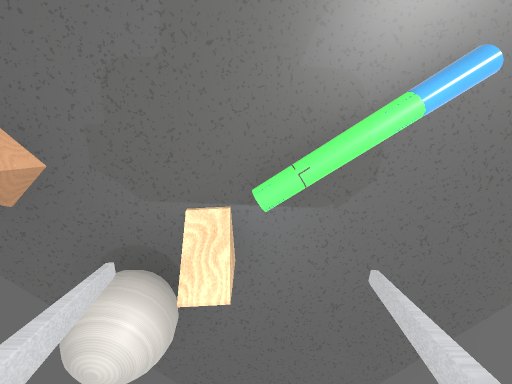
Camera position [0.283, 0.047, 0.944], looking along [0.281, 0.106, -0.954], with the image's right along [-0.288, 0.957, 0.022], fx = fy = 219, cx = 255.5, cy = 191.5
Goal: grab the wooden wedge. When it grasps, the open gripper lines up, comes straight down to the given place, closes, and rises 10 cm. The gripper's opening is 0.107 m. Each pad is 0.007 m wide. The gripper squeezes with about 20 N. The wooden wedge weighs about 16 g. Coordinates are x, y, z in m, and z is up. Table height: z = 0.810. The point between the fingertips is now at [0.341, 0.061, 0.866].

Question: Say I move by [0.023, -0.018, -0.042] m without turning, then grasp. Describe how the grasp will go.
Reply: It's held firmly, and lifts cleanly.

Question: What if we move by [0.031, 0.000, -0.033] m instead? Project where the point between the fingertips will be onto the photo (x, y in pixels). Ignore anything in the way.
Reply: [232, 278]

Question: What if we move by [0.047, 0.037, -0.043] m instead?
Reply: [279, 299]
